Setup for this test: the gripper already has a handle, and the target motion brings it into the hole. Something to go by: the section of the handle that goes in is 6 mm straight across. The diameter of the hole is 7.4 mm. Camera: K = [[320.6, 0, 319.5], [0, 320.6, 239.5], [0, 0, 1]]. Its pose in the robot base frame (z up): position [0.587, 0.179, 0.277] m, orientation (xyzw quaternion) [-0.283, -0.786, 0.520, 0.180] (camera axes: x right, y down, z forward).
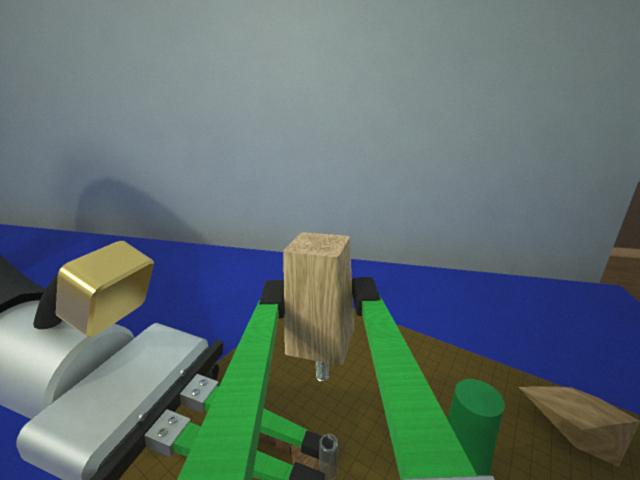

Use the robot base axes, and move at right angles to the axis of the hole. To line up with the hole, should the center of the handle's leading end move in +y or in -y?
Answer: +y
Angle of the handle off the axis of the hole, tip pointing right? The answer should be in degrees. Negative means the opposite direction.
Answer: 1
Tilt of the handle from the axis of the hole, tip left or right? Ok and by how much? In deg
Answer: 1° right
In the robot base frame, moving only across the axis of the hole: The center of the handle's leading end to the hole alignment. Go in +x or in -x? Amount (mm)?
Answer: 3.0 mm -x
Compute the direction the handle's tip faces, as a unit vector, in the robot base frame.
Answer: [0.00, 0.03, -1.00]
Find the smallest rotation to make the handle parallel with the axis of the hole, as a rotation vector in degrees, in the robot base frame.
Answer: [-1, -1, 0]
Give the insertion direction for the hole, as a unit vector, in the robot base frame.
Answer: [0.02, 0.01, -1.00]
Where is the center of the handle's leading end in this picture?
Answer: (322, 376)
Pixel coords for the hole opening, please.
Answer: (329, 442)
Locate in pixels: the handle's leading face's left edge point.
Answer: (316, 376)
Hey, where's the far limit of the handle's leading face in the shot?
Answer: (322, 371)
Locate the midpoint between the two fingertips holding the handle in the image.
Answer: (319, 286)
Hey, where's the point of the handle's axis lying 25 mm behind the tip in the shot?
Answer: (320, 332)
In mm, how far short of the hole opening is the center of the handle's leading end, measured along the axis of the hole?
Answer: 45.1 mm
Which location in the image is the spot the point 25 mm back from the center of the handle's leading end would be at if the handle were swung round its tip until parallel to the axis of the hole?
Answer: (322, 332)
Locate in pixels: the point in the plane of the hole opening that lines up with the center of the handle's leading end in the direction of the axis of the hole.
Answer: (322, 443)
